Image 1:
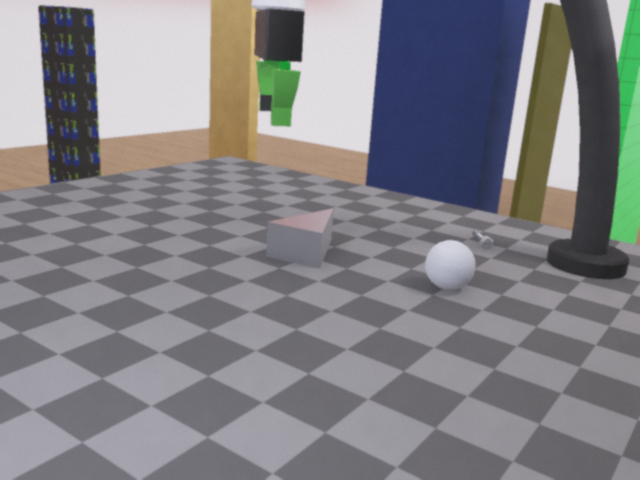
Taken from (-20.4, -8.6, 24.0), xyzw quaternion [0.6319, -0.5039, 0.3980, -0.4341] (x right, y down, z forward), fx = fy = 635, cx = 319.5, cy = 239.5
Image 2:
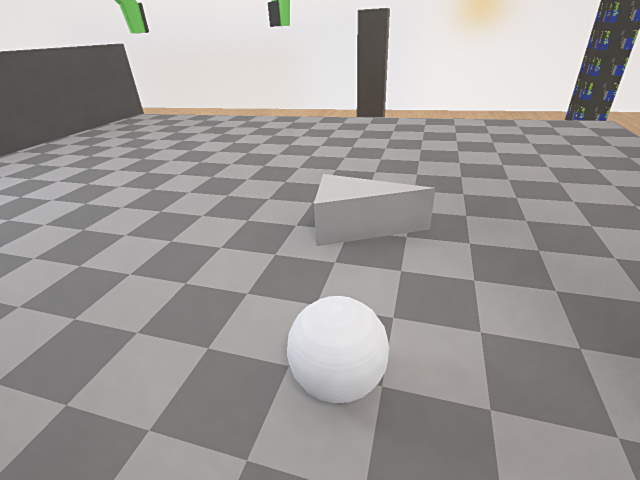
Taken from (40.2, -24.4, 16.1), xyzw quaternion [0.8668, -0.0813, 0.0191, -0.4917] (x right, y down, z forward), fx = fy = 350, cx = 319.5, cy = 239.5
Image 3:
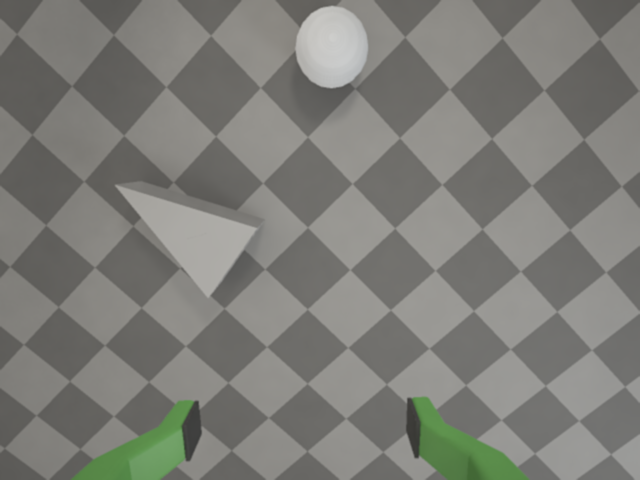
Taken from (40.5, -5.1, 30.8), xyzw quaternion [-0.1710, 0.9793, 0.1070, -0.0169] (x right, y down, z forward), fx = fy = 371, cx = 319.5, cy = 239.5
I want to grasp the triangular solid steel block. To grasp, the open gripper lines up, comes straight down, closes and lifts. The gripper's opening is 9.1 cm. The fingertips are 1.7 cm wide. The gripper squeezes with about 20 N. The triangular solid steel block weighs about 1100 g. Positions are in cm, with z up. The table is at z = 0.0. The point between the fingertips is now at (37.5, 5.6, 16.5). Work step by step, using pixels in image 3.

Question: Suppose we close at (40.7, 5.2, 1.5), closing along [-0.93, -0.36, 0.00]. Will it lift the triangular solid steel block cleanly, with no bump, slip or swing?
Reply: Open fingertips: (222, 278) and (332, 276)
Their height above the table: 1.5 cm
Way in: a finger hits the triangular solid steel block at (211, 292).
Answer: No
